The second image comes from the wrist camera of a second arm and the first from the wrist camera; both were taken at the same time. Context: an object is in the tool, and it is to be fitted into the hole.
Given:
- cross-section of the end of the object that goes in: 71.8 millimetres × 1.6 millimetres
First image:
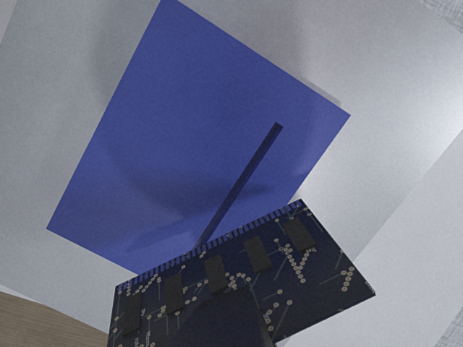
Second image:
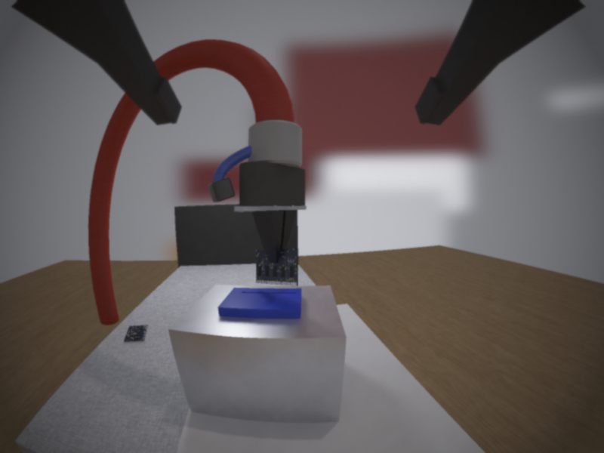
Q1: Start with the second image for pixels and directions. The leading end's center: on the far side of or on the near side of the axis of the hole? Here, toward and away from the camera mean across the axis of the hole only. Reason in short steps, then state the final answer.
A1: The second image: leading end at [275, 284], hole at [268, 292]
The first image: leading end at [209, 243], hole at [225, 207]
Let g be the gap along the axis, d the offset away from the second image's camera, and s the offset to the right in the second image
s ≈ 10.1 mm
In the second image it looks 10.7 mm out along the axis: 0.94 g + 0.34 d - 0.01 s = 10.7
In the first image it looks -5.3 mm across the axis (right is positive): 0.93 d - 0.38 s = -5.3
Solving: g = 12.1 mm, d = -1.6 mm
Answer: near side
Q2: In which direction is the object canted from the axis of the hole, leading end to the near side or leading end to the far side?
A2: near side
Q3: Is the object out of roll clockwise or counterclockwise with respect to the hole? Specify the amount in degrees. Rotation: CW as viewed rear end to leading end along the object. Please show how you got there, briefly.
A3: Across its leading end, its midline runs from [257, 282] to [296, 285]
Matched to the hole, that would run from [249, 284] to [302, 284]
So it's rolled about 35° clockwise
Answer: clockwise, 35°
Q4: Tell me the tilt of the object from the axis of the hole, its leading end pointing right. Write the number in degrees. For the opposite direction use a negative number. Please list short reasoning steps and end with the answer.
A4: Leading end at [275, 284]
20 mm back along its center line: [275, 269]
If it were straight, that would be at [275, 269]
The difference has a component of 0.5 px right
At about 0.77 px/mm, that's 0.5 / 0.77 = 0.6 mm
Its rear end leans asin(0.6 / 20) = 2° that way, so its leading end points left
Answer: -2
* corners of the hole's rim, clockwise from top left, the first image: [275, 121], [283, 126], [181, 280], [173, 276]
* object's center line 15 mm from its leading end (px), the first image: [216, 271]
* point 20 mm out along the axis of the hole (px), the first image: [224, 231]
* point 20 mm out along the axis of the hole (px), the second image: [267, 278]
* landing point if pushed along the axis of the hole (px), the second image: [276, 293]
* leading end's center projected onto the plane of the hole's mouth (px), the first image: [210, 227]
